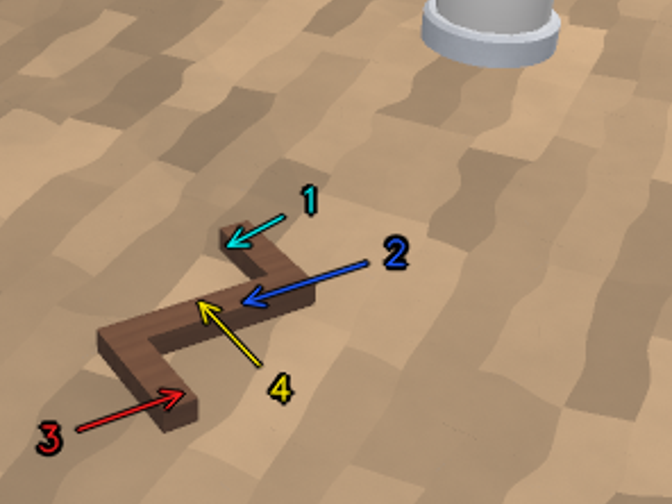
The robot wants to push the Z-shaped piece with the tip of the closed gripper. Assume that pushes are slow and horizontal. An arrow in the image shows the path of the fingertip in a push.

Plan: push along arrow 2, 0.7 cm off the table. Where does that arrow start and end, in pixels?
From (366, 263) to (245, 302)

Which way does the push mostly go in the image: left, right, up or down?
left

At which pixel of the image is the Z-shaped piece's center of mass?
(209, 316)

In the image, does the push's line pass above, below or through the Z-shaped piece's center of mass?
Through it

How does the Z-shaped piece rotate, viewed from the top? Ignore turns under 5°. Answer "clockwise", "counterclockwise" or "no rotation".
no rotation
